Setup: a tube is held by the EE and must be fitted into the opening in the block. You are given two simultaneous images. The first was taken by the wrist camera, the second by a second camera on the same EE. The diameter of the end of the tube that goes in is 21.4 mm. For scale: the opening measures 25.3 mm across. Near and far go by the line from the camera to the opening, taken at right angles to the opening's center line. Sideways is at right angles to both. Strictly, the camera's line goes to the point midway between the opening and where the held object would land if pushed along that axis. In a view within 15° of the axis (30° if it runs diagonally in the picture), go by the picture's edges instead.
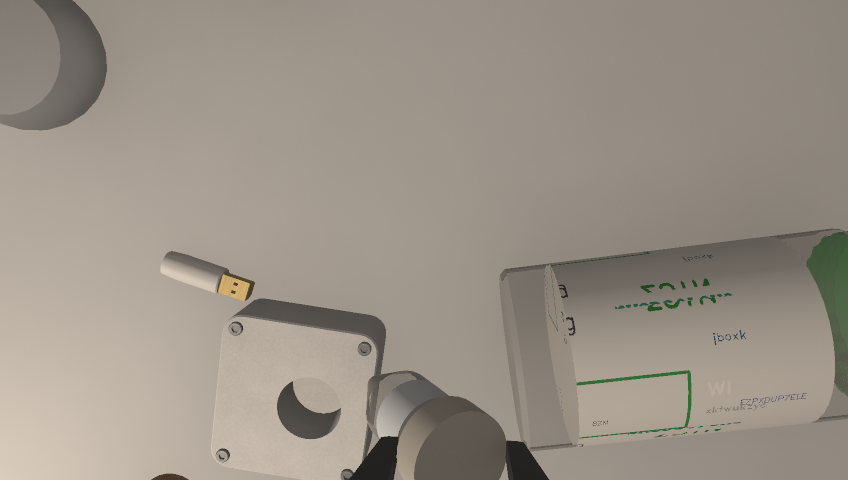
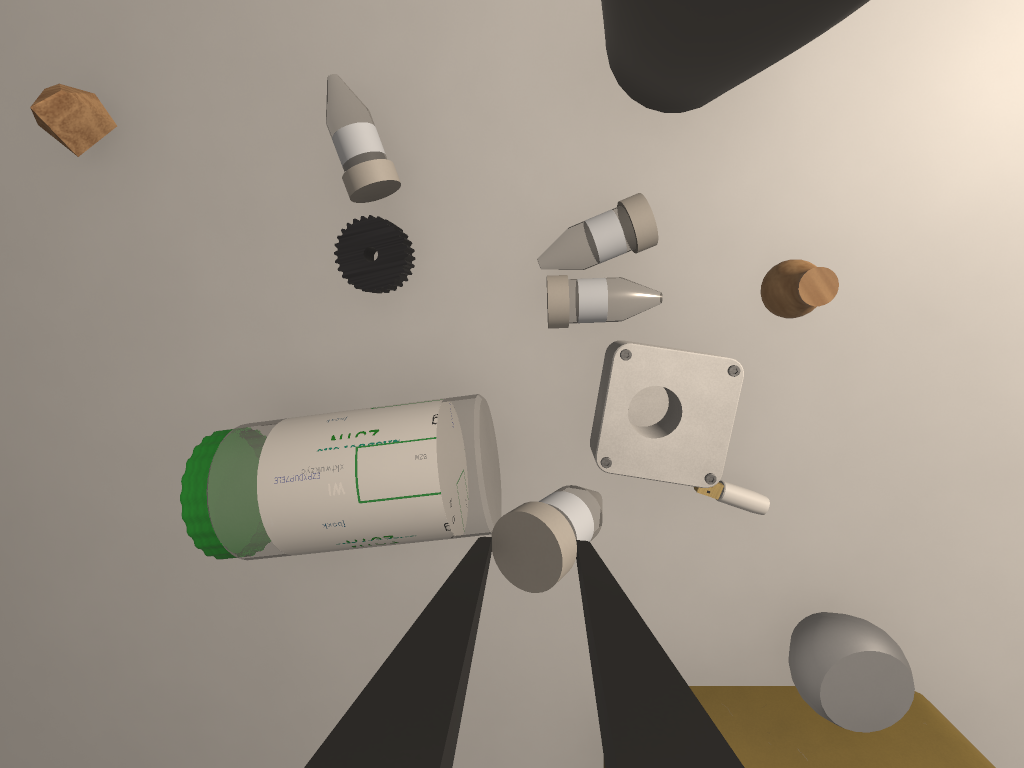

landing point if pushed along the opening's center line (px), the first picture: (389, 343)
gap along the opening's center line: 41 mm
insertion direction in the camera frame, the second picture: [0.05, -0.15, 0.99]
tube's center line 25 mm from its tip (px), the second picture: (568, 518)
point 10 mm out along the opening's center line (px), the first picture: (302, 419)
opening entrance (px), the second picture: (655, 412)
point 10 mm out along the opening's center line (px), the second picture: (660, 416)
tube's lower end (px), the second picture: (595, 497)
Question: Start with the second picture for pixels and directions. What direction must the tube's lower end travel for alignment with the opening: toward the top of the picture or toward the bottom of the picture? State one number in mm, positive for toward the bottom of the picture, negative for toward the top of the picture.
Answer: -27
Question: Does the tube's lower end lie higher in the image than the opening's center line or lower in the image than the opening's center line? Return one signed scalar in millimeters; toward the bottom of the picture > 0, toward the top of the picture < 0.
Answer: 27
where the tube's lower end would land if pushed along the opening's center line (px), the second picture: (586, 466)
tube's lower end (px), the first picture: (375, 383)
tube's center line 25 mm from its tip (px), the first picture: (409, 414)
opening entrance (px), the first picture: (308, 408)
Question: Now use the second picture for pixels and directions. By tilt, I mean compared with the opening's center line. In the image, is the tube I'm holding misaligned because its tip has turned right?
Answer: Yes
